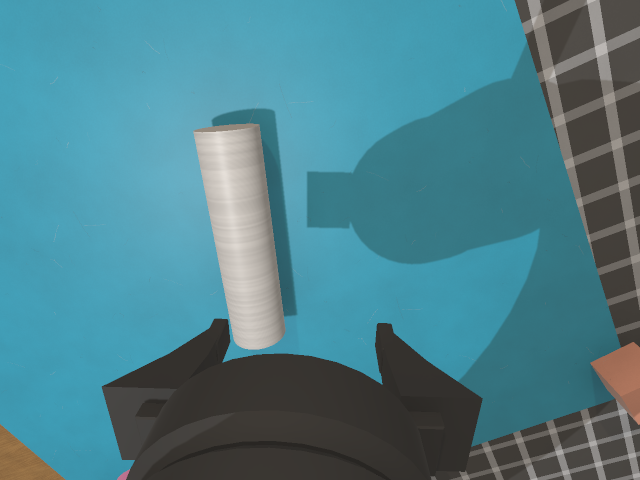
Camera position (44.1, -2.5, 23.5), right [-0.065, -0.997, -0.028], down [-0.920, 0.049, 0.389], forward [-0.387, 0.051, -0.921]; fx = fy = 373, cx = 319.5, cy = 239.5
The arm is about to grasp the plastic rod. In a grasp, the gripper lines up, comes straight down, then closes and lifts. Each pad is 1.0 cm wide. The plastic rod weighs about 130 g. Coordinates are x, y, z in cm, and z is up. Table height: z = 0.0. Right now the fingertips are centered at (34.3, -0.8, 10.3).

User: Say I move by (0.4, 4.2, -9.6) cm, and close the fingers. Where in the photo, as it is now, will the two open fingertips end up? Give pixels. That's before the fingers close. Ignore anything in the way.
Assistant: (202, 240) and (296, 242)

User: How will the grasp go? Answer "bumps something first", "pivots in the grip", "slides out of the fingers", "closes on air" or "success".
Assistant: success
